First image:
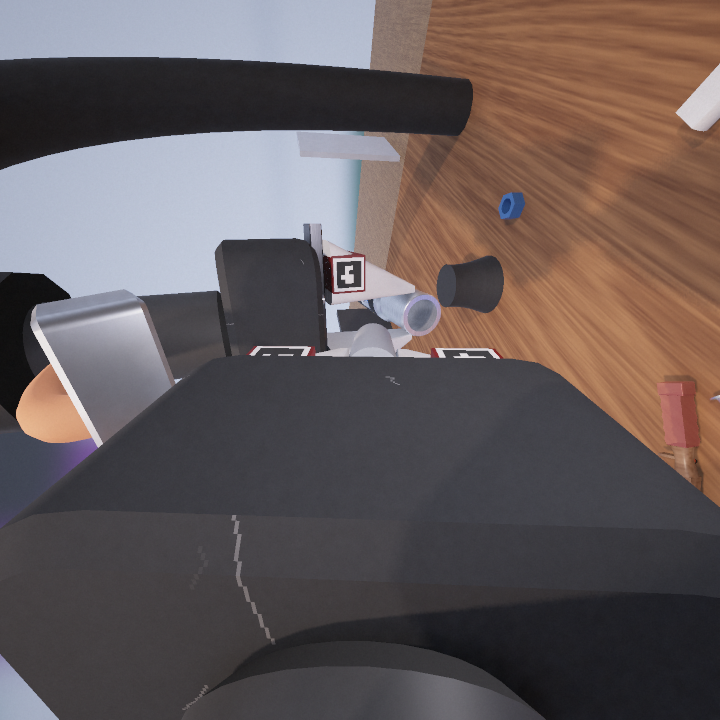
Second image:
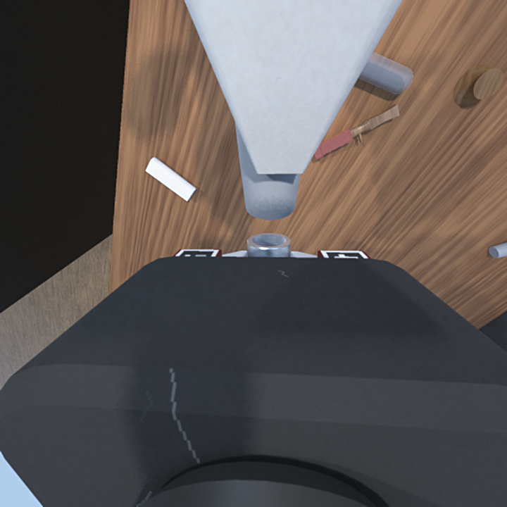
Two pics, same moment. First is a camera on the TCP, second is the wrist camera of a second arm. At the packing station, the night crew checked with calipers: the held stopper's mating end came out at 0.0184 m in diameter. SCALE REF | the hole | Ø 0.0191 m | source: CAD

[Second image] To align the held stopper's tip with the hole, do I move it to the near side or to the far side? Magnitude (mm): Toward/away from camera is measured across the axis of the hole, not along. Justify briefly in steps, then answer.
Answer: The second image: leading end at (270, 205), hole at (269, 239)
The first image: leading end at (372, 340), hole at (422, 315)
Let g be the gap along the axis, d the offset away from the second image's camera, and s the offset to the right in the second image
s ≈ 0.3 mm
In the second image it looks 11.9 mm out along the axis: 0.93 g + 0.36 d = 11.9
In the first image it looks -14.2 mm out along the axis: 0.55 g + 0.73 d + 0.4 s = -14.2
Solving: g = 28.8 mm, d = -41.3 mm
Answer: Far side, 41.3 mm
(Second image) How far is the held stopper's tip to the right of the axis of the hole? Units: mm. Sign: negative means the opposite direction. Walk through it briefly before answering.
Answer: Leading end at (270, 205), hole at (269, 239)
Gap along the axis ≈ 28.8 mm
Pushed straight in, it lands at (269, 277)
Its miss has a component of 0.5 px right
Scale that way ≈ 2.06 px/mm
Offset = 0.5 / 2.06 = 0.2 mm
Answer: +0.2
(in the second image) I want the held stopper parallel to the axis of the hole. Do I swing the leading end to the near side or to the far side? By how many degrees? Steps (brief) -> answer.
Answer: If it were straight, the held stopper would be seen about 78° from end-on
It's seen about 57° from end-on
Its back end leans 78 - 57 = 21° to the near side, so its leading end points to the far side
Answer: Near side, 21°
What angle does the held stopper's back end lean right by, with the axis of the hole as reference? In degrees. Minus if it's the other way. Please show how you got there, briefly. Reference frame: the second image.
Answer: Leading end at (270, 205)
10 mm back along its center line: (270, 178)
If it were straight, that would be at (270, 174)
The difference has a component of 0.2 px right
At about 3.13 px/mm, that's 0.2 / 3.13 = 0.1 mm
Its back end leans asin(0.1 / 10) = 1° that way, so its leading end points left
Answer: +1
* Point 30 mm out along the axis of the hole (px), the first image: (452, 331)
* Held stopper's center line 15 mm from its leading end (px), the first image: (372, 353)
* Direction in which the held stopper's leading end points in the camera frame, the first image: [0.04, -0.41, 0.91]
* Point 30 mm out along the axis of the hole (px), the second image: (269, 185)
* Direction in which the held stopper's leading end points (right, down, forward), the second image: [0.04, 0.70, 0.71]
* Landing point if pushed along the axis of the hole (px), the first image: (353, 323)
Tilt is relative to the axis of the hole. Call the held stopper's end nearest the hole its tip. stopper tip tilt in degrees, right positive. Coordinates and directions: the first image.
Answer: 21
